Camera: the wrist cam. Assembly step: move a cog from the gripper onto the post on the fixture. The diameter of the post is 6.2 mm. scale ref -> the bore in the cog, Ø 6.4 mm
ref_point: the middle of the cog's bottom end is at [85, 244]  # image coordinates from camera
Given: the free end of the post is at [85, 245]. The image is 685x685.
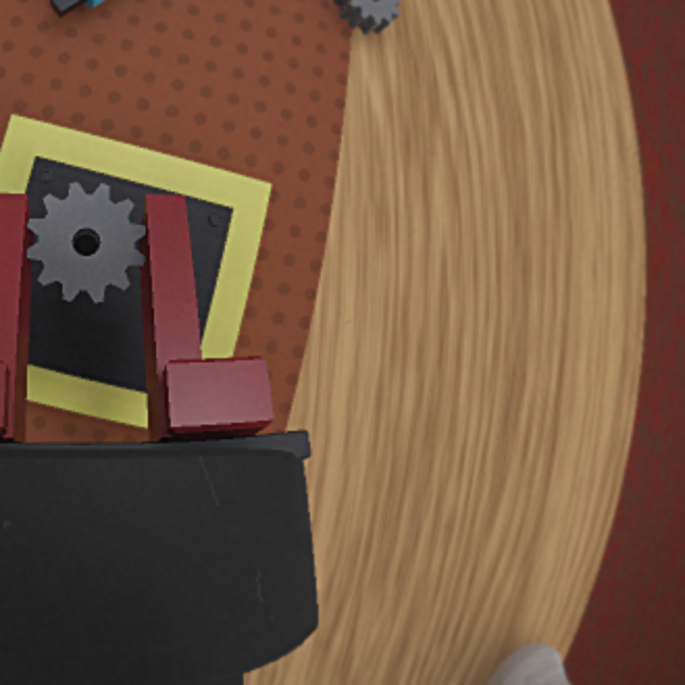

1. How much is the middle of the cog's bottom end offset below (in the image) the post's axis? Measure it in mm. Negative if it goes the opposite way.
0.1
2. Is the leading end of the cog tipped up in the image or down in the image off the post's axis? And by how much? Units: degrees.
0°
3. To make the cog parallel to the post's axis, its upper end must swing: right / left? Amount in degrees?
0°
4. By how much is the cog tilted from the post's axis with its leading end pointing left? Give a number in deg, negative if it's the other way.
0
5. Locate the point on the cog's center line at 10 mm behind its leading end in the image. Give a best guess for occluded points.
[86, 242]
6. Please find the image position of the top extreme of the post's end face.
[85, 234]
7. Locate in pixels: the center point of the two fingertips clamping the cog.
[86, 218]
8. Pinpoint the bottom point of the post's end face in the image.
[85, 257]
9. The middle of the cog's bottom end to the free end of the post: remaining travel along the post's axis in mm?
Can't tell exactly from nearly end-on: roughly 0 to 14 mm. A look from the side would help.
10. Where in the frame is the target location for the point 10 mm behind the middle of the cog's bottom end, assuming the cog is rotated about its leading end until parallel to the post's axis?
[86, 242]
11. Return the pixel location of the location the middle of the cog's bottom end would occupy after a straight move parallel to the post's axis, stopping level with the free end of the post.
[85, 246]
